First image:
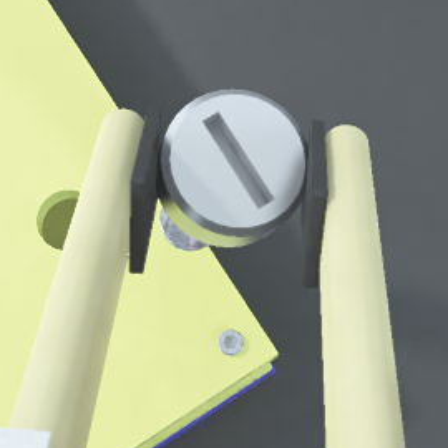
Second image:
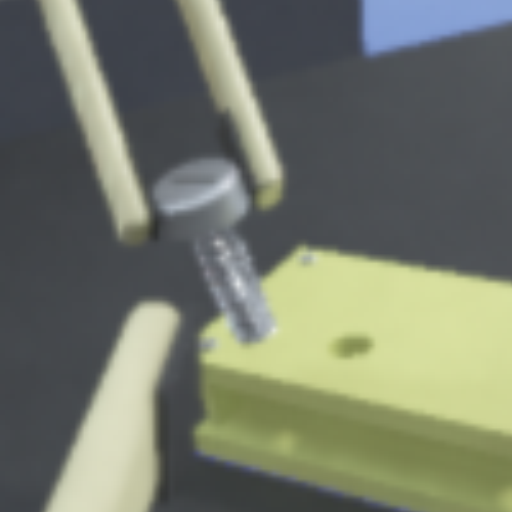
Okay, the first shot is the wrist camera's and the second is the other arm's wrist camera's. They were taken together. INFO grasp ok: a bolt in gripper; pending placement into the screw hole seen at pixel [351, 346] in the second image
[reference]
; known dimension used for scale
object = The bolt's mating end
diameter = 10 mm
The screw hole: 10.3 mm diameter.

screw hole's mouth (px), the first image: (67, 220)
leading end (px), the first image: (189, 220)
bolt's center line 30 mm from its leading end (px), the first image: (225, 176)
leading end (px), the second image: (255, 332)
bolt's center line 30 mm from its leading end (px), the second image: (207, 217)
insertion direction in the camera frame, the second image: [0.15, 0.84, 0.52]
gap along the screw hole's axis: 10.4 mm
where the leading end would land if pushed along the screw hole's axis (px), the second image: (263, 372)
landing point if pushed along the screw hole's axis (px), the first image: (191, 234)
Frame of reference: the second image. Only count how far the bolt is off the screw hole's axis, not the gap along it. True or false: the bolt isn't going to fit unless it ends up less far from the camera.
False
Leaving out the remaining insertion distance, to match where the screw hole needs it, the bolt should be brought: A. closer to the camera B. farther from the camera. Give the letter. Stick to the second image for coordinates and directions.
B
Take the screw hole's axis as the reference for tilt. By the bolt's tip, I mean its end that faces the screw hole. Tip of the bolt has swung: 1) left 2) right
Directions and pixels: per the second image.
2
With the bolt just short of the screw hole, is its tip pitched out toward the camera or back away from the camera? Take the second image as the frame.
Back away from the camera
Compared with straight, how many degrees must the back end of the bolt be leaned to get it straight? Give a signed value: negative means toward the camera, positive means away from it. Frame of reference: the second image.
+2°
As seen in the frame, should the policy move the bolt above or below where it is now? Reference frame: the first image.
Above
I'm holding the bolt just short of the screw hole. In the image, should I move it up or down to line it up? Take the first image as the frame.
up
